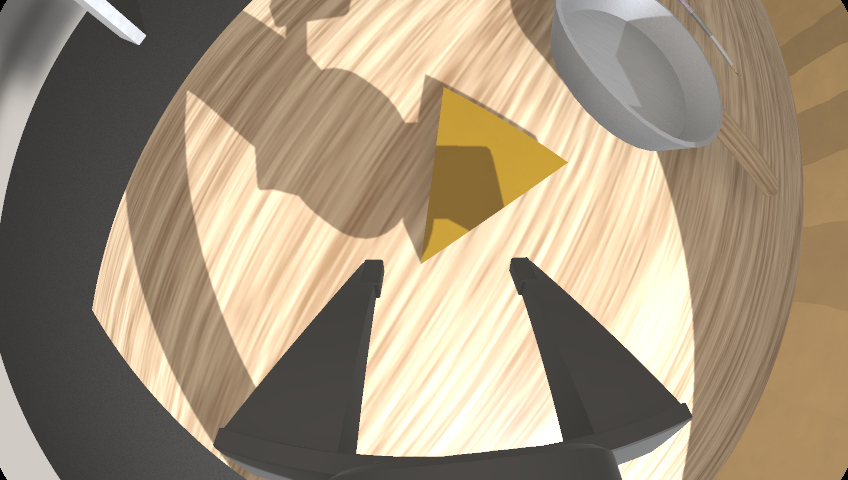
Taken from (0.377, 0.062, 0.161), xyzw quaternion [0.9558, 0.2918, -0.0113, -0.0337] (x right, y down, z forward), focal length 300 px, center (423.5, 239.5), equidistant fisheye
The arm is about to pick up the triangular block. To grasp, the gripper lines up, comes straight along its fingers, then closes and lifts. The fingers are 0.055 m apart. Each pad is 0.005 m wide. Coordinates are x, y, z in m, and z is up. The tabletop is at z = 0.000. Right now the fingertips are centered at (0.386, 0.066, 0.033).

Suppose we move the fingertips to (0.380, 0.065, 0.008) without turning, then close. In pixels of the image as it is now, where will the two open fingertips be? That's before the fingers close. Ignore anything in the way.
(379, 260) and (485, 258)

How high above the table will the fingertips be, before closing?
0.008 m

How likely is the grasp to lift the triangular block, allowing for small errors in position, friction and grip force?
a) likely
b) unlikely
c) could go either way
c
